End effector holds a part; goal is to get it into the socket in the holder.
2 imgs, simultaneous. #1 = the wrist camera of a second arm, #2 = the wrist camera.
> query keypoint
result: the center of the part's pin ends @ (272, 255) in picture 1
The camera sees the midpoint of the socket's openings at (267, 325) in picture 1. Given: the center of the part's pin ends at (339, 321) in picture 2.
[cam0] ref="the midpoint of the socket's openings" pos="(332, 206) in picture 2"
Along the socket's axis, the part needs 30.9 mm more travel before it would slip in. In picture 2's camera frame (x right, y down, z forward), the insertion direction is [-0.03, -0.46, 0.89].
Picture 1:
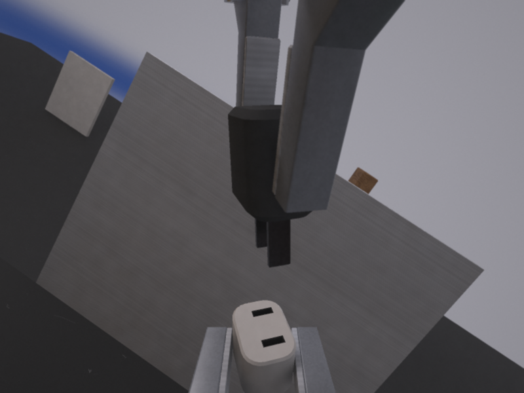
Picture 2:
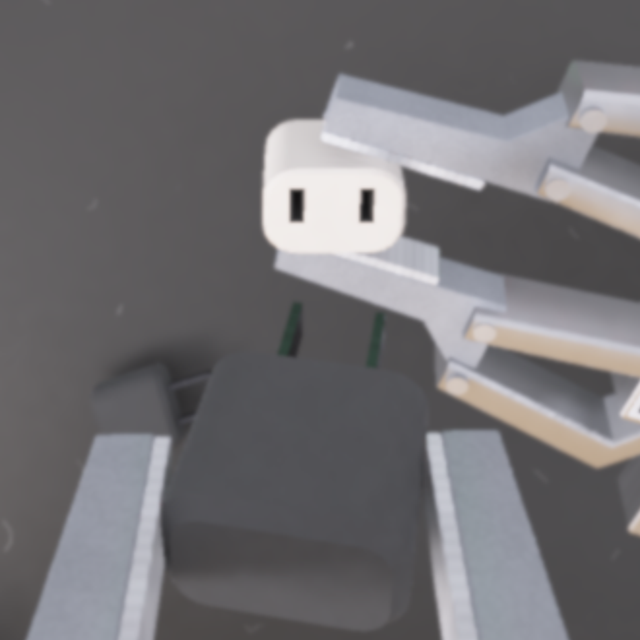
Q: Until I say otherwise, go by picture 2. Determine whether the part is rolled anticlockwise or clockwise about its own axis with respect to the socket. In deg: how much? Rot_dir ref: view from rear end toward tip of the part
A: 0°
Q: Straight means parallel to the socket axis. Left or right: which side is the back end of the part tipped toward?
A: Left
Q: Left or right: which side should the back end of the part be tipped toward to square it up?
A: Right
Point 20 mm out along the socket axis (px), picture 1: (270, 282)
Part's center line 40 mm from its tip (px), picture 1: (269, 119)
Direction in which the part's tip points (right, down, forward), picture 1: [0.03, 0.95, 0.30]
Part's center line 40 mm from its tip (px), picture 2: (285, 552)
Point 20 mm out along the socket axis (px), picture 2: (335, 276)
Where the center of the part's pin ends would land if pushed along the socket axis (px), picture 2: (332, 205)
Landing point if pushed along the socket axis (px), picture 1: (268, 326)
